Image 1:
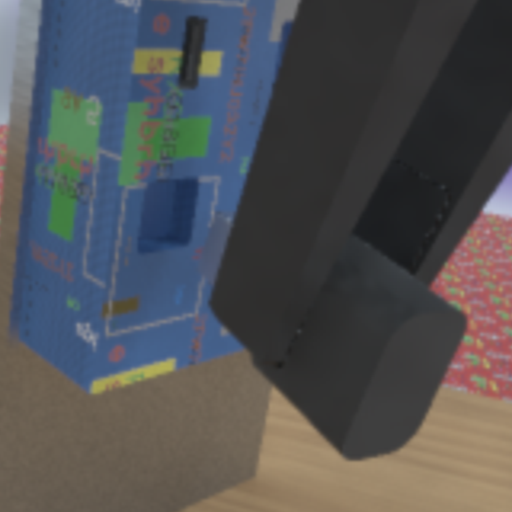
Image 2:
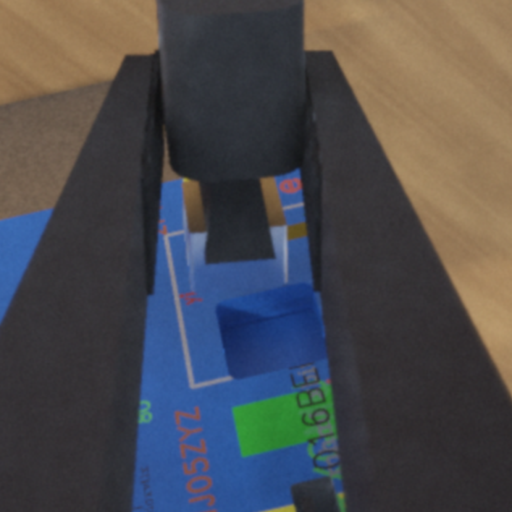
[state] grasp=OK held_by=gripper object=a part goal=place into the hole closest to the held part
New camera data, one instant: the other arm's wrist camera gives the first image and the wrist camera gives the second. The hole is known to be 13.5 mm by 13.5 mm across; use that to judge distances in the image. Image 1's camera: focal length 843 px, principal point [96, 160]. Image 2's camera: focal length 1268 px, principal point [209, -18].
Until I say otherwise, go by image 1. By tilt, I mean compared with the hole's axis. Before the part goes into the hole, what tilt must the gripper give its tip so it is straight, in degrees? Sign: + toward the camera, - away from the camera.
+4°
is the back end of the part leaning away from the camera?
no
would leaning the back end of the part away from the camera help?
yes
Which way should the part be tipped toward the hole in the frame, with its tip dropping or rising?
dropping
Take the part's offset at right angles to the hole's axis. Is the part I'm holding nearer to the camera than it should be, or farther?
It's farther than it should be.
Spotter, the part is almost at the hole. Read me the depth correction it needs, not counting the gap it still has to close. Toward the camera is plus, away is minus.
+3.0 mm
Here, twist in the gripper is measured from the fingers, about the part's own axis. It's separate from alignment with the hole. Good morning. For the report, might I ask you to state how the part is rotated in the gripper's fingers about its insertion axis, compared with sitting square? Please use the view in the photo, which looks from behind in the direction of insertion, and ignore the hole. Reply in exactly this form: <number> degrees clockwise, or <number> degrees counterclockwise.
6 degrees counterclockwise
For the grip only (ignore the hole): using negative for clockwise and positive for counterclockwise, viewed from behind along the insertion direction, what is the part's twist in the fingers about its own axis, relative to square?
6°
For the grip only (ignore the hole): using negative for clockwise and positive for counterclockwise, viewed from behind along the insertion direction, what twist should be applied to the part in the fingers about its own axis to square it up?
-6°
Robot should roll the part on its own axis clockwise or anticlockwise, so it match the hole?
anticlockwise
